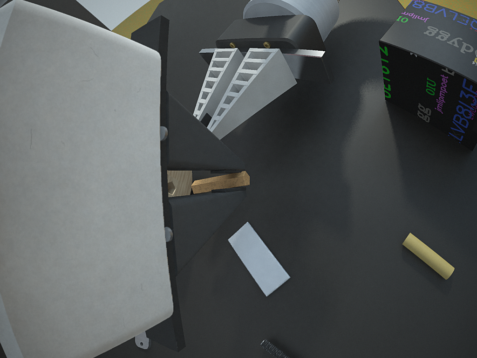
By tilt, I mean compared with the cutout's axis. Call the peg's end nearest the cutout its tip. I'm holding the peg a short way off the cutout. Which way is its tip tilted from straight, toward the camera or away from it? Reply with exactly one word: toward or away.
toward
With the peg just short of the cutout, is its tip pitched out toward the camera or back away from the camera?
Out toward the camera
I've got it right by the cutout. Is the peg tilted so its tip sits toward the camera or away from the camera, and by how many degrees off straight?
Tip toward the camera, 3°
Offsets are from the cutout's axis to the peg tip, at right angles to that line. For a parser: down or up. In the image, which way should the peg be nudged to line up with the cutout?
up
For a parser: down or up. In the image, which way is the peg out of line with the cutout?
down
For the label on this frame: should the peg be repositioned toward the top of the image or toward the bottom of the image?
Top
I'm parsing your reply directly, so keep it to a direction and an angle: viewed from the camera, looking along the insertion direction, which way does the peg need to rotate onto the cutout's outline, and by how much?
clockwise 24°
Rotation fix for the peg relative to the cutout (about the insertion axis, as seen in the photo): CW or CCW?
CW
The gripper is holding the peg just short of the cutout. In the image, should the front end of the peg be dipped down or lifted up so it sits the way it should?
up
